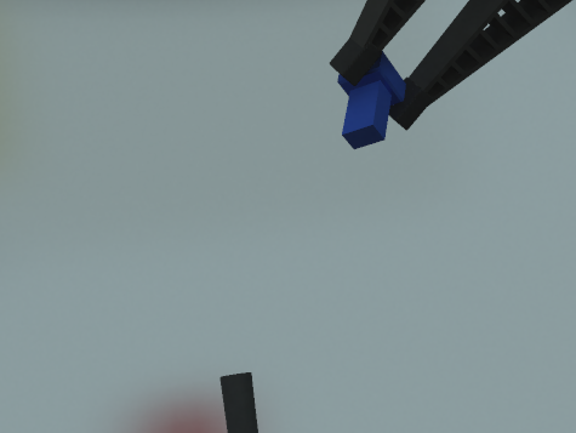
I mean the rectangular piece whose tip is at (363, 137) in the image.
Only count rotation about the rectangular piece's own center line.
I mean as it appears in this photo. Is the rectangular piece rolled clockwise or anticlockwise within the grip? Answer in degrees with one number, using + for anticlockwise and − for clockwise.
-13

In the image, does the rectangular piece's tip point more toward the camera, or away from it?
Toward
